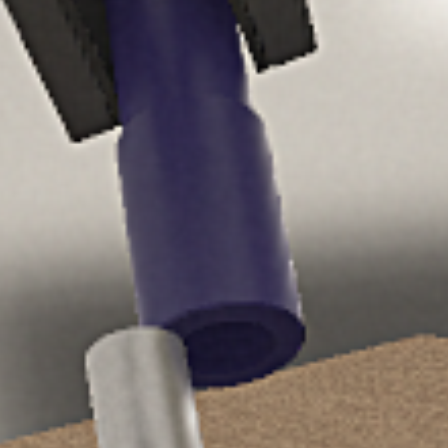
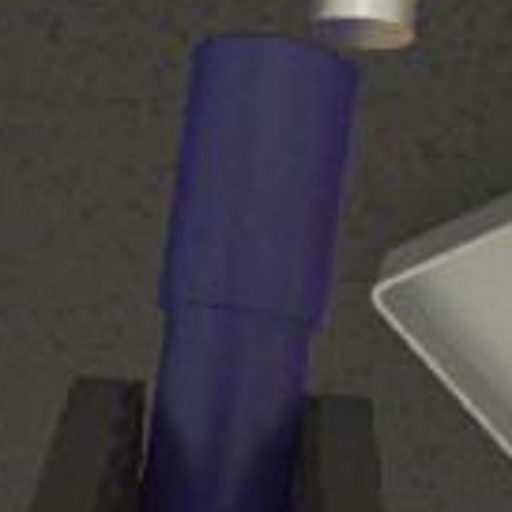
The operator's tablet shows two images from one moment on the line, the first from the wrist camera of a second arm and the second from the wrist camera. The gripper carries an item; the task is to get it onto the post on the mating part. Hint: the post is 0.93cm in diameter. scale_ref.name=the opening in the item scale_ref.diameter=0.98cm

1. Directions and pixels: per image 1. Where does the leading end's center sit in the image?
[225, 348]

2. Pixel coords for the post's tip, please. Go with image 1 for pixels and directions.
[135, 355]

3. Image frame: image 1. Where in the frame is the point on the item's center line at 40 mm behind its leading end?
[173, 30]

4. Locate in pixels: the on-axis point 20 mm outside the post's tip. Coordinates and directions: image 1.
[105, 185]

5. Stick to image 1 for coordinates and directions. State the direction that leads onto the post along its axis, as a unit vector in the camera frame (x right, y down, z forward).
[0.19, 0.89, -0.42]

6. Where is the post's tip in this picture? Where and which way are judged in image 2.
[361, 33]

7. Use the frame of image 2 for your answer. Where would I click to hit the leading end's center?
[277, 60]

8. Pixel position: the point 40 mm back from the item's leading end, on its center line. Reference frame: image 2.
[217, 484]

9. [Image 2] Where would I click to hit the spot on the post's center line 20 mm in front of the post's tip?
[338, 255]

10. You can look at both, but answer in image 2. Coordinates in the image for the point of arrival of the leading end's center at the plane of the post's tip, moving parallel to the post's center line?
[278, 44]

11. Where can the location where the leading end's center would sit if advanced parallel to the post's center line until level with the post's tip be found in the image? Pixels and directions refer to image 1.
[227, 361]

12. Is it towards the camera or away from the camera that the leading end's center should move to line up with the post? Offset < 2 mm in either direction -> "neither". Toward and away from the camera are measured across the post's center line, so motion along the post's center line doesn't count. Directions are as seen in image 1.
Towards

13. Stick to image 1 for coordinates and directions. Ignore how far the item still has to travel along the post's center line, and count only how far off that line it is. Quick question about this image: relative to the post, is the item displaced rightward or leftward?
It's displaced rightward.

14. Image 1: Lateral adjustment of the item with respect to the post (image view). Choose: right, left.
Left
